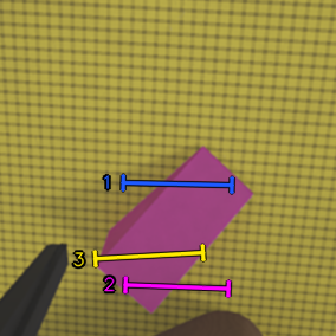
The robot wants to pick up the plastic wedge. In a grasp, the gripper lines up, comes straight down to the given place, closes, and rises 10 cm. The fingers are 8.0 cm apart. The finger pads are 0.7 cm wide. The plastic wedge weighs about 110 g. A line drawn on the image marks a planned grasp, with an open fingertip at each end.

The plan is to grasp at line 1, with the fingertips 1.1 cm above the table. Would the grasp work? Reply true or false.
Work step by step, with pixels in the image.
Open fingertips: (123, 182) and (231, 185)
Way in: clear.
The fingers overlap it by 0.6 cm from their tips.
They meet a corner or a slope.
That's too steep for friction to hold.
Answer: false
